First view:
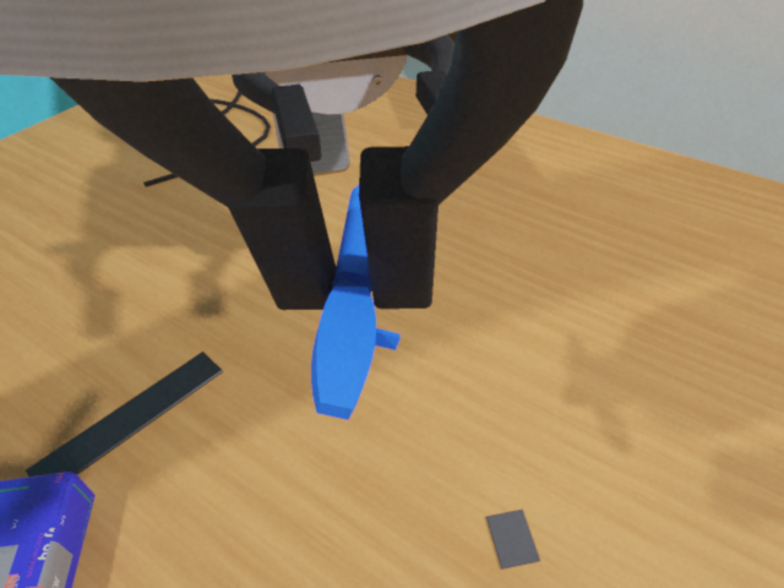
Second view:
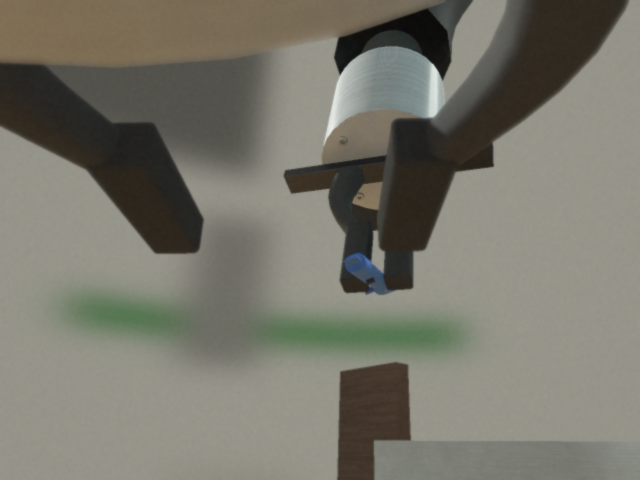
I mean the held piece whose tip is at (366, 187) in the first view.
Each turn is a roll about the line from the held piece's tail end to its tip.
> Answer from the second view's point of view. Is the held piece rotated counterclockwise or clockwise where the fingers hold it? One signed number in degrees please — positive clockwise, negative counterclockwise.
-18
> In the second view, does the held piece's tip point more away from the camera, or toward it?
toward
